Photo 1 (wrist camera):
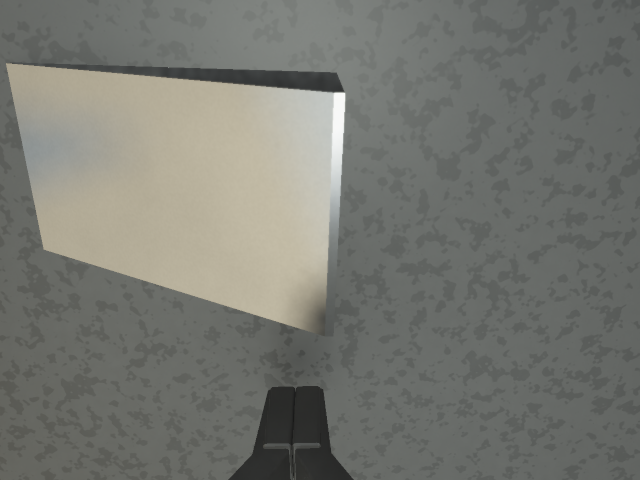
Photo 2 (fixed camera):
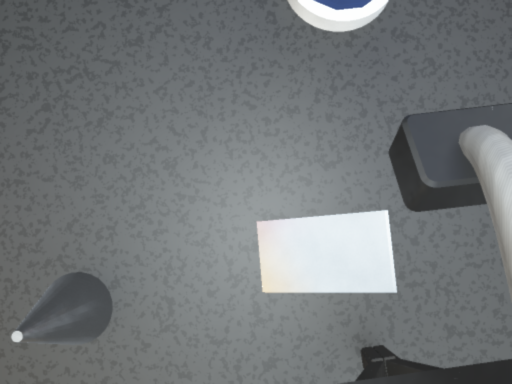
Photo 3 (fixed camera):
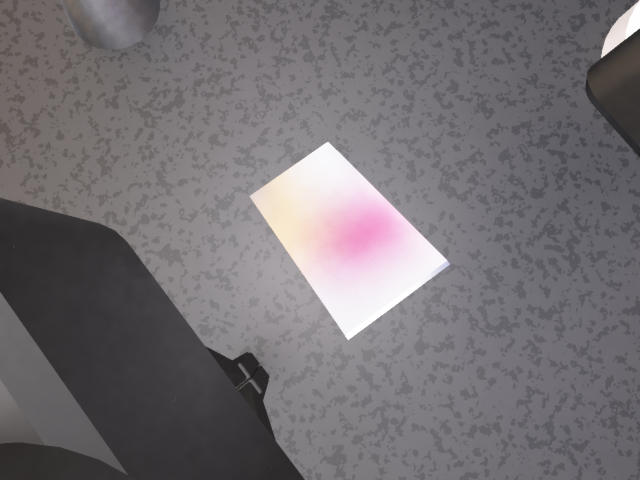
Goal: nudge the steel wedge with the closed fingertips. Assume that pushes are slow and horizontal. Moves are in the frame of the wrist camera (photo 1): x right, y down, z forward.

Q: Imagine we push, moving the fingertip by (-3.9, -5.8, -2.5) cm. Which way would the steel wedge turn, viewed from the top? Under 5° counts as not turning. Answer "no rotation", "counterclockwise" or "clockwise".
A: clockwise
